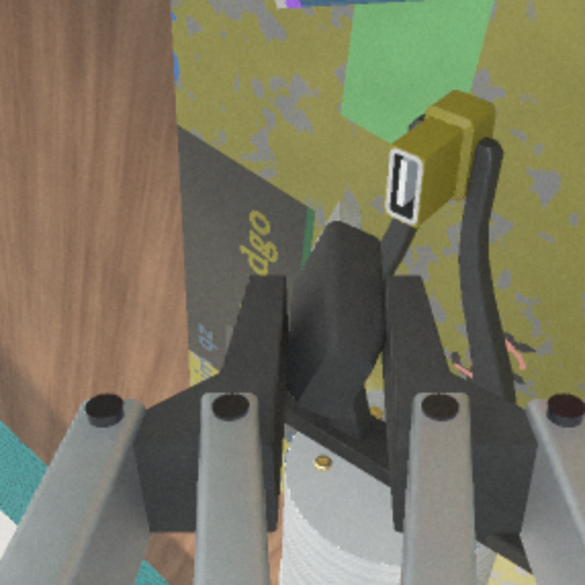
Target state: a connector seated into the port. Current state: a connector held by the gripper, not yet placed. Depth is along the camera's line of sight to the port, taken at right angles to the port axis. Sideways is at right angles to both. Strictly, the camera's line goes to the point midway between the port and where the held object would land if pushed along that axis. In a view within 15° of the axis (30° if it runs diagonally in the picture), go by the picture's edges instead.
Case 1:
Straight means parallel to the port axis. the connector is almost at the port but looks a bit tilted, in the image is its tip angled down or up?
its tip is angled up.
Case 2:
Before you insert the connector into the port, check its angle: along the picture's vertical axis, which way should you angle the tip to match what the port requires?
Down
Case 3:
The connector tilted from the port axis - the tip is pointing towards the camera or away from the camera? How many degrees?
away, 30°
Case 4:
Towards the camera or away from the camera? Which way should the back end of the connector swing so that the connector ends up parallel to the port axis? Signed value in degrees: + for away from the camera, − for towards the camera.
+30
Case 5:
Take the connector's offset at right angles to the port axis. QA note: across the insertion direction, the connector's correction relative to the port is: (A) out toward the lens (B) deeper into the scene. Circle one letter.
A
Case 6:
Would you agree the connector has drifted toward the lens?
No
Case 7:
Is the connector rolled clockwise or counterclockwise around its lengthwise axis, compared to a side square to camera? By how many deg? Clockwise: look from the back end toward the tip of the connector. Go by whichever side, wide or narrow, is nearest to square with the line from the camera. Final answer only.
clockwise, 26°
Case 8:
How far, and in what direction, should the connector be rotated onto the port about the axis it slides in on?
23 degrees counterclockwise
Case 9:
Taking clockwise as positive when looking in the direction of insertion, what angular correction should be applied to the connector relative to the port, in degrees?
-23°
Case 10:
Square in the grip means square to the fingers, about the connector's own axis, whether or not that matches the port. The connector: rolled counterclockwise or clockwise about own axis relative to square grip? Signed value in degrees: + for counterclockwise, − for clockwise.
-26
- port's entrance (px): [403, 187]
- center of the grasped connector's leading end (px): [335, 230]
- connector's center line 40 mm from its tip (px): [335, 367]
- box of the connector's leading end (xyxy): [310, 199, 361, 260]
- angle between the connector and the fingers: 0°
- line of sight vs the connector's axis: 30°
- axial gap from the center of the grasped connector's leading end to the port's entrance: 0.0131 m
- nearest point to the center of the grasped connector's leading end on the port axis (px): [362, 219]
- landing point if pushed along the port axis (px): [376, 198]
